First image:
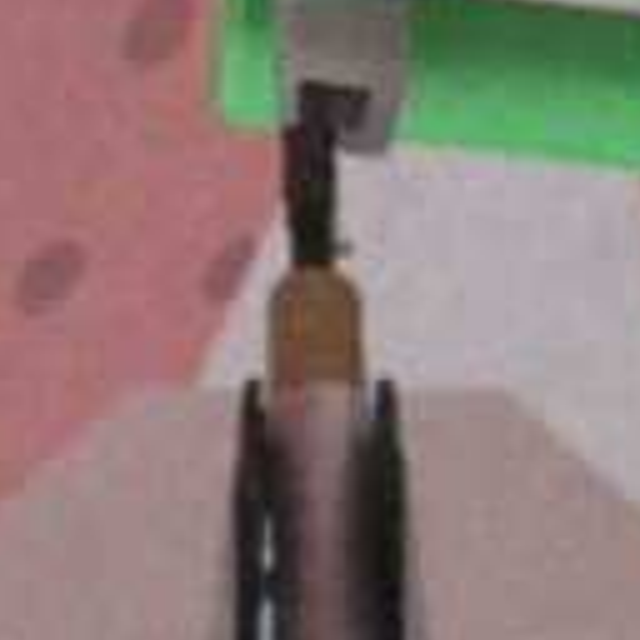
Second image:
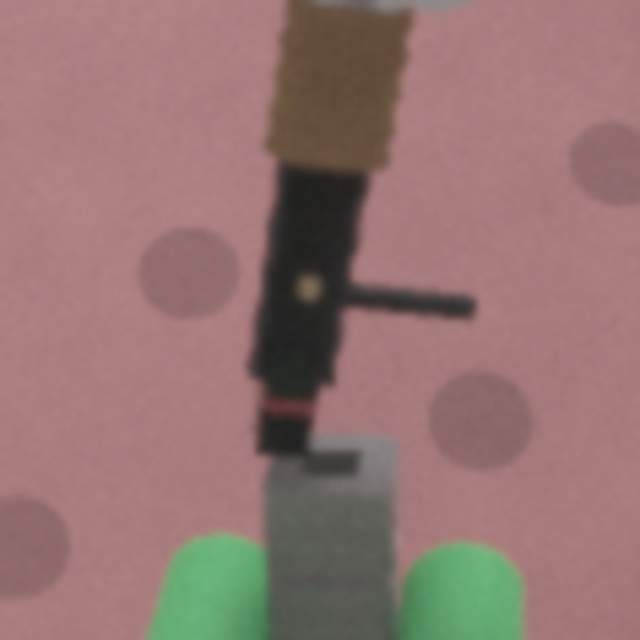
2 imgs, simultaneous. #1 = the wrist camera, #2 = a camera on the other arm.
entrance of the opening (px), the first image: (339, 106)
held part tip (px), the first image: (308, 146)
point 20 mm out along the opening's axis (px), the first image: (339, 301)
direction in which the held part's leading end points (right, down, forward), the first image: [-0.02, -0.49, 0.87]
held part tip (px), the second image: (280, 444)
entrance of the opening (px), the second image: (331, 462)
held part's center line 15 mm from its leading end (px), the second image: (310, 249)
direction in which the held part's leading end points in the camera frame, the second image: [-0.18, 0.92, 0.36]
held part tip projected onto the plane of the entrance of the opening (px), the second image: (280, 450)
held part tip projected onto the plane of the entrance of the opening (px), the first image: (308, 142)
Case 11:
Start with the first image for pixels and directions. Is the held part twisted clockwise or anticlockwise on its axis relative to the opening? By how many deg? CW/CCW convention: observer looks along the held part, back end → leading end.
11° anticlockwise
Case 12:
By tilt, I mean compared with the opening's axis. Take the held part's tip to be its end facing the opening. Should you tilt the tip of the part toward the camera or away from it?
toward
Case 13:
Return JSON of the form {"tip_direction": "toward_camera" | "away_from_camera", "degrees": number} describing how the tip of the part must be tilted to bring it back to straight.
{"tip_direction": "toward_camera", "degrees": 9}
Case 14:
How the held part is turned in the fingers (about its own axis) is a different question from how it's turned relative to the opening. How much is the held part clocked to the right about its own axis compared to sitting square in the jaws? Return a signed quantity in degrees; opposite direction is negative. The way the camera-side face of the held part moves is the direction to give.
0
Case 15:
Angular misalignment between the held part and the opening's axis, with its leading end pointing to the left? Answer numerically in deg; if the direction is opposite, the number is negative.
+2
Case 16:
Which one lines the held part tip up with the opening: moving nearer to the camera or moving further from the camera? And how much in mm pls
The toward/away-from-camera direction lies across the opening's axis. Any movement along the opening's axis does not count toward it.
3.5 mm nearer
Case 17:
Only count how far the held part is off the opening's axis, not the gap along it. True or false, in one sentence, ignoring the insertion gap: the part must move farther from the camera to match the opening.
False, it must not move farther from the camera.
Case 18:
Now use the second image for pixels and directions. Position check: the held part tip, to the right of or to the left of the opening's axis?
left
